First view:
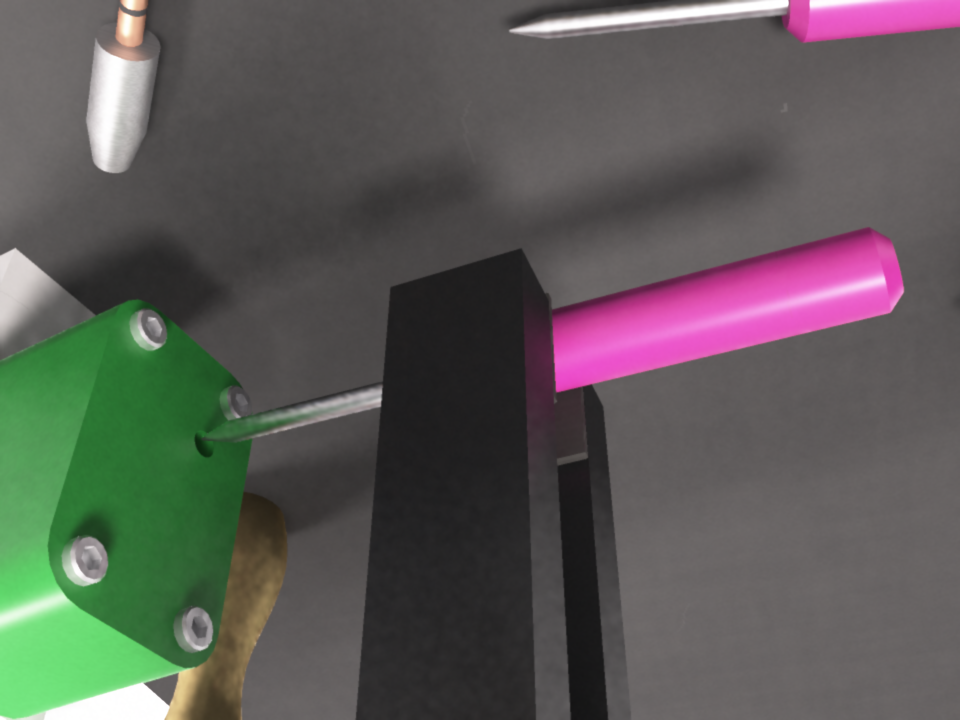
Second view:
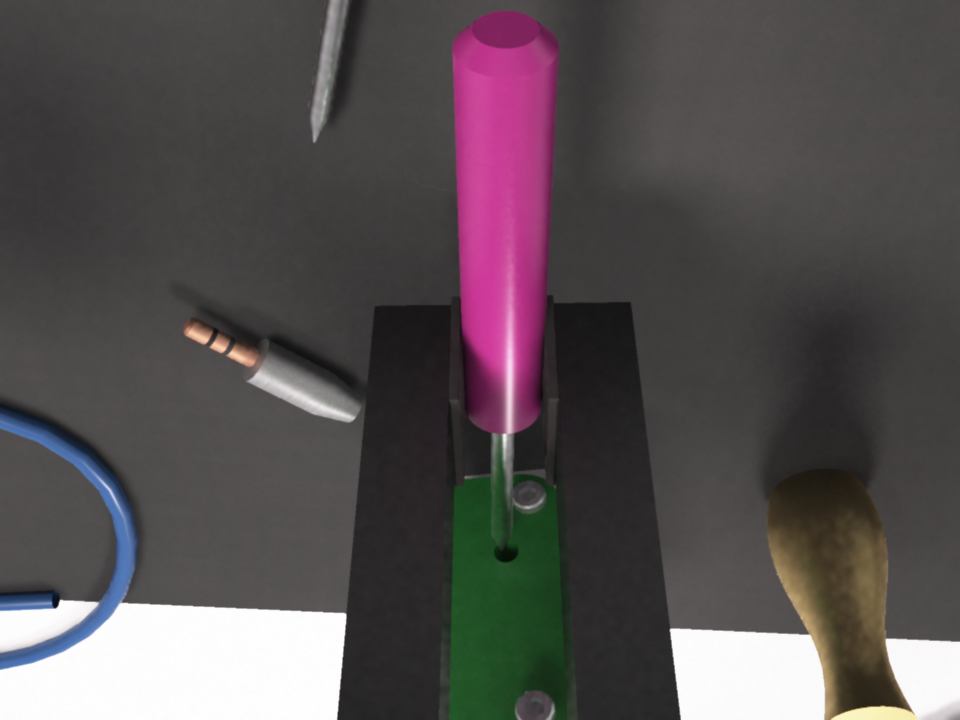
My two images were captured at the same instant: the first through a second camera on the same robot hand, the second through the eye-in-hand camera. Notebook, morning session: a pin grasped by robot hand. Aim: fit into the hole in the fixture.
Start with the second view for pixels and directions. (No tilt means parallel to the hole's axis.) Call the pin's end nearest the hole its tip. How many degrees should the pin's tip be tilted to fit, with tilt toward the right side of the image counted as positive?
8.2°
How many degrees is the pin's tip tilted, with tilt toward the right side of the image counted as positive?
-8.2°
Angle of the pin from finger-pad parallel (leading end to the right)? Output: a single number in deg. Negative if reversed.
-0.8
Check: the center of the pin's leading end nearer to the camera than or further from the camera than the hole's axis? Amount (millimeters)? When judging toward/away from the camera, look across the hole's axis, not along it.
Further, 0.6 mm
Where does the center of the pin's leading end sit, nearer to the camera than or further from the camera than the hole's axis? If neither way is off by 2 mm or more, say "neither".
neither
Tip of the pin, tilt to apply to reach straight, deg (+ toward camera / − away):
2.3°
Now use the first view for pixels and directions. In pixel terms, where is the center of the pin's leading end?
(202, 438)
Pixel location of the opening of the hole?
(204, 444)
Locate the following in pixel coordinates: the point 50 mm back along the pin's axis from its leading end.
(525, 357)
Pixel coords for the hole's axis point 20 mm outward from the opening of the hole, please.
(315, 400)
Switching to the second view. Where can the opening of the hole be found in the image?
(506, 551)
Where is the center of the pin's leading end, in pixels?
(501, 549)
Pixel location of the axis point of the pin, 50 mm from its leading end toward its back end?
(503, 347)
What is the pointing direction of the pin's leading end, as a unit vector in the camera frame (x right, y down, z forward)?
[0.01, 0.66, 0.75]
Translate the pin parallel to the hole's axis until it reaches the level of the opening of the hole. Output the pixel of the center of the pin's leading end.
(501, 549)
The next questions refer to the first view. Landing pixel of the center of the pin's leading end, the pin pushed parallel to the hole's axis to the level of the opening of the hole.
(201, 439)
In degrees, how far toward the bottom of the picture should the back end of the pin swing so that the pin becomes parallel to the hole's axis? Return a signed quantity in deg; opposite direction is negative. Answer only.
-6.6
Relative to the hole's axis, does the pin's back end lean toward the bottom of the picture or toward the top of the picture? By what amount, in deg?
Down, 6.6 deg
